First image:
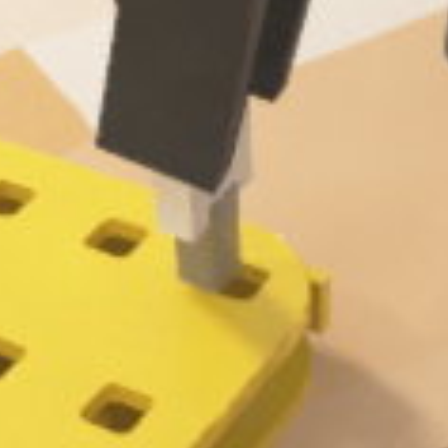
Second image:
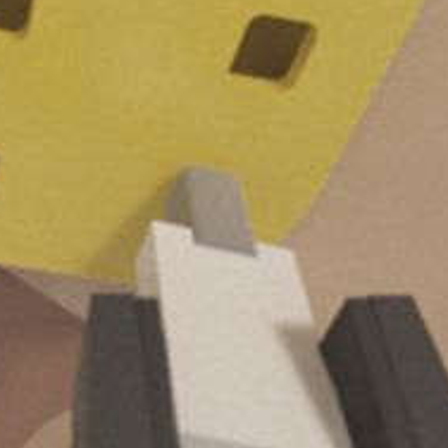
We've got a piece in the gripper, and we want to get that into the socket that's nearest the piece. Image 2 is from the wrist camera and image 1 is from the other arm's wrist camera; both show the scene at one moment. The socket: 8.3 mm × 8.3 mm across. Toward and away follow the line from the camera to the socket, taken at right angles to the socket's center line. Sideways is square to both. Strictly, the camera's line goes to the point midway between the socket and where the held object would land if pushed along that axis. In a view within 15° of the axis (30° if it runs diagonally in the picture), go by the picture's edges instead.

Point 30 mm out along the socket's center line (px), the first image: (231, 108)

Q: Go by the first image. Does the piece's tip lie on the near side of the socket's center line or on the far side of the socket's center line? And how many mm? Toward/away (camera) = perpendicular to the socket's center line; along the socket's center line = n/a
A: Far side, 0.4 mm
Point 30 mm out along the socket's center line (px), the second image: (253, 373)

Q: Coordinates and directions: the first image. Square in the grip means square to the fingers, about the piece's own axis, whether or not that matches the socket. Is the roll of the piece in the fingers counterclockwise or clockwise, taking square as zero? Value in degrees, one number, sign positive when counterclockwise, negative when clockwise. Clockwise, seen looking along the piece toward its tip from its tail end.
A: -11

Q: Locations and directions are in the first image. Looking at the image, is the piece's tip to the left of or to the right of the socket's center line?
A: Left

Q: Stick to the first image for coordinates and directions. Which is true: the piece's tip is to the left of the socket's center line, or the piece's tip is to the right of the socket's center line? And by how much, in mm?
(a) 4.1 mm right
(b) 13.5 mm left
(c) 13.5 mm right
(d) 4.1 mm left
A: d

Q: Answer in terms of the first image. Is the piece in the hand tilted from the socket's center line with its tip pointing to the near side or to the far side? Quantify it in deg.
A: Far side, 4°

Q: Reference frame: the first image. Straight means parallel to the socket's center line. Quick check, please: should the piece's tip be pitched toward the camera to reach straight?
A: Yes
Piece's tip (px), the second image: (200, 194)
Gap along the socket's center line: 1.3 mm
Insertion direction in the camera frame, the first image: [0.01, 0.87, 0.50]
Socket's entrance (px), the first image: (236, 279)
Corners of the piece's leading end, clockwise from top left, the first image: (201, 248), (244, 265), (217, 296), (173, 278)
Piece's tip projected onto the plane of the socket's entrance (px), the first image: (209, 279)
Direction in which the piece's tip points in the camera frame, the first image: [0.02, 0.83, 0.55]
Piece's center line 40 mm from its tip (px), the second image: (247, 432)
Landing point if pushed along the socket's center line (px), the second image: (198, 188)
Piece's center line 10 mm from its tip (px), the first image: (206, 219)
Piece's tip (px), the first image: (209, 271)

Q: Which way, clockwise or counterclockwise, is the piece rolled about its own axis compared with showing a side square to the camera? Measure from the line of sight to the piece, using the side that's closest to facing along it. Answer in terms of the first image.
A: Clockwise
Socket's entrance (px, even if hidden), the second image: (202, 214)
